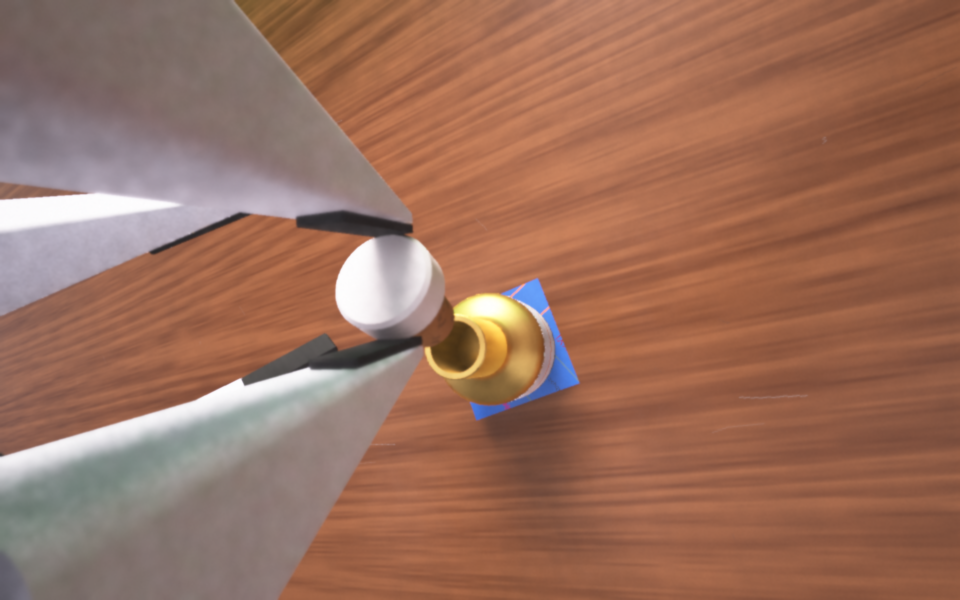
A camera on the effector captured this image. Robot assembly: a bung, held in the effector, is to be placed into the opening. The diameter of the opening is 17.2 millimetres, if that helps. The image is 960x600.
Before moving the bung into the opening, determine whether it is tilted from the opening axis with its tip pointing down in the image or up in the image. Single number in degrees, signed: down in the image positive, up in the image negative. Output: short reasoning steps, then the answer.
Tip at (428, 320)
20 mm back along its center line: (395, 291)
If it were straight, that would be at (394, 314)
The difference has a component of 24.0 px up in the image
At about 4.26 px/mm, that's 24.0 / 4.26 = 5.6 mm
Its back end leans asin(5.6 / 20) = 16° that way, so its tip points down in the image
=> 16
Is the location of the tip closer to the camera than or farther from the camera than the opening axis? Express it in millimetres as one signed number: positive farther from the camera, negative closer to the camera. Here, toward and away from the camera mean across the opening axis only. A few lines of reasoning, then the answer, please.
Tip at (428, 320), opening at (454, 346)
Gap along the axis ≈ 27.1 mm
Pushed straight in, it lands at (461, 326)
Its miss has a component of 4.6 px closer to the camera
Scale that way ≈ 2.89 px/mm
Offset = 4.6 / 2.89 = 1.6 mm
=> -1.6
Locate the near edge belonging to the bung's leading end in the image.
(454, 322)
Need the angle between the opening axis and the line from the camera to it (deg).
20
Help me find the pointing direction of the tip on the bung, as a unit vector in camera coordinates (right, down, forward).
[0.30, 0.39, 0.87]
